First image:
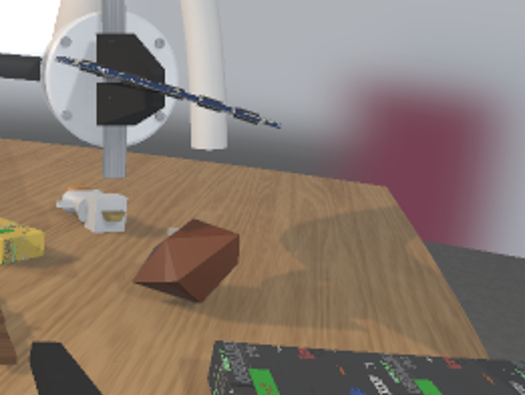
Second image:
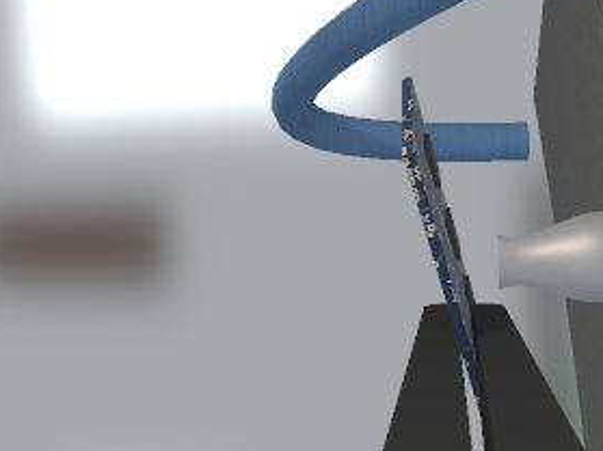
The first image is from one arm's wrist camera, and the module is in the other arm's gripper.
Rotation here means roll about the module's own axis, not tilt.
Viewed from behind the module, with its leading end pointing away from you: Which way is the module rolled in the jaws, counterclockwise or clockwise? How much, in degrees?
counterclockwise, 15 deg
